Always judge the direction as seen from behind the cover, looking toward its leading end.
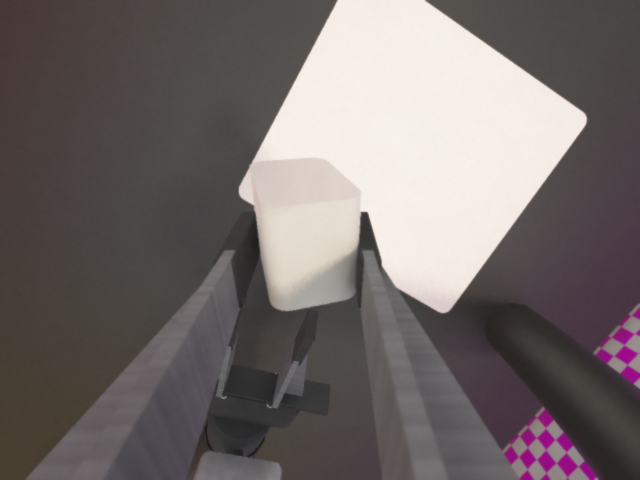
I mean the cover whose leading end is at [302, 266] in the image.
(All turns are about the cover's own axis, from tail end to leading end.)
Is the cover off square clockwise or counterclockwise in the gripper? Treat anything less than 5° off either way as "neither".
counterclockwise
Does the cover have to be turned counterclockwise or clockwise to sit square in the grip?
clockwise
